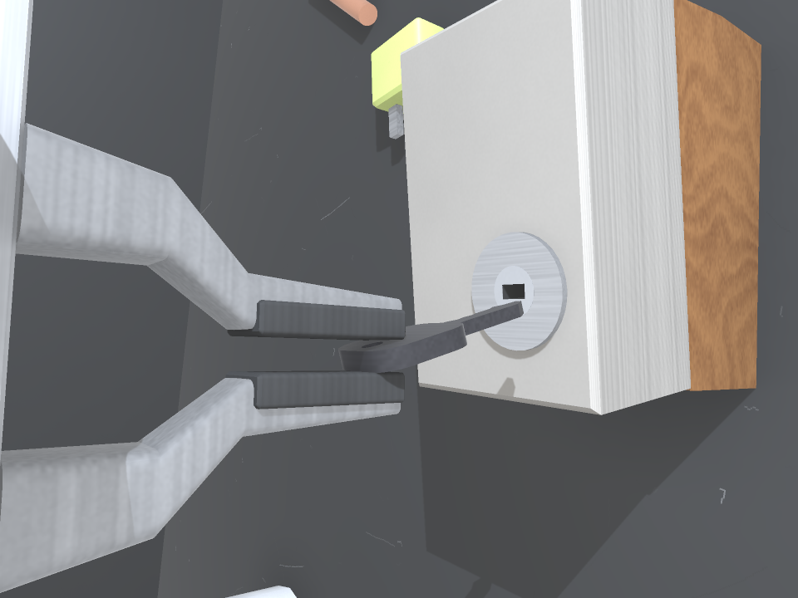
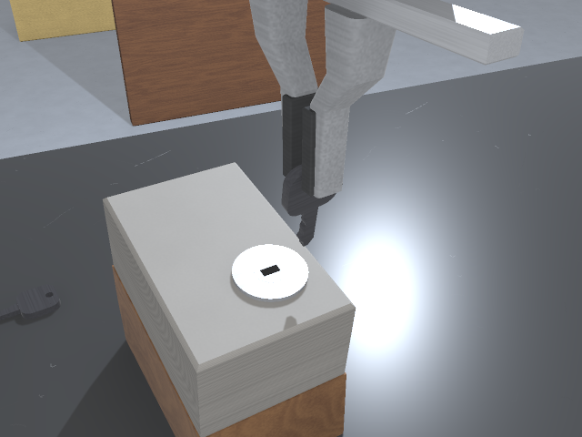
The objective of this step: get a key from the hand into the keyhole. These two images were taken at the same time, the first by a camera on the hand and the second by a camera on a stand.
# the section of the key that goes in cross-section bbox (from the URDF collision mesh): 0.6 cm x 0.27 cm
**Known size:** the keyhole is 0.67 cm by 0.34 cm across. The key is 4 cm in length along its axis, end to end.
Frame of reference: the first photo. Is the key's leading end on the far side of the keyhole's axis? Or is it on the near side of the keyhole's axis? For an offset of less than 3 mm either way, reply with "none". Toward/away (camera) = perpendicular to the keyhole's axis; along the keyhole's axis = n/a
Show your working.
The first photo: tip at (519, 307), keyhole at (513, 291)
The second photo: tip at (303, 243), keyhole at (270, 270)
Let g be the gap along the axis, d the offset away from the first photo's camera, and s the offset downward in the first photo
s ≈ 3.5 mm
In the first photo it looks -0.9 mm out along the axis: 0.67 g + 0.75 d - 0.01 s = -0.9
In the second photo it looks 10.1 mm out along the axis: 0.71 g - 0.39 d - 0.59 s = 10.1
Solving: g = 11.1 mm, d = -11.0 mm
=> Near side

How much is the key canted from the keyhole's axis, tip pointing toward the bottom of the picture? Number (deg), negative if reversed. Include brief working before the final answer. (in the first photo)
Tip at (519, 307)
30 mm back along its center line: (401, 346)
If it were straight, that would be at (405, 319)
The difference has a component of 27.0 px toward the bottom of the picture
At about 5.63 px/mm, that's 27.0 / 5.63 = 4.8 mm
Its back end leans asin(4.8 / 30) = 9° that way, so its tip points toward the top of the picture
=> -9

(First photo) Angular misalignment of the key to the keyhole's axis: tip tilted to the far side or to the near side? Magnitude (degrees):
Near side, 5 degrees

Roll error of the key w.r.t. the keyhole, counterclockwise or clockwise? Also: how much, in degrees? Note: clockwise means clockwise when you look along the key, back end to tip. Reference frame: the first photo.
Counterclockwise, 3 degrees

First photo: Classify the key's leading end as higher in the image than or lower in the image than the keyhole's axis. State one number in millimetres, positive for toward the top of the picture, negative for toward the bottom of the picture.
-3.5

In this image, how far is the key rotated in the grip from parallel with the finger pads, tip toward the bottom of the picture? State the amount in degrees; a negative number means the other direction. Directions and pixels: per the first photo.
-17

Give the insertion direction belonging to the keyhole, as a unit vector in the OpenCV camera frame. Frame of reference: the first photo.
[0.80, -0.06, 0.60]

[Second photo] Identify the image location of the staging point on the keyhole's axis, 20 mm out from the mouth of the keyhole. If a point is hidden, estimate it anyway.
(272, 228)

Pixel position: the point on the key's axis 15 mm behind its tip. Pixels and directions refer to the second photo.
(307, 215)

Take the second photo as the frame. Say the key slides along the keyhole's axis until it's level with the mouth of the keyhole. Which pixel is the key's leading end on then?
(301, 265)

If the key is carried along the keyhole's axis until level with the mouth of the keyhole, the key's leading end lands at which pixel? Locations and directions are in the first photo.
(553, 303)
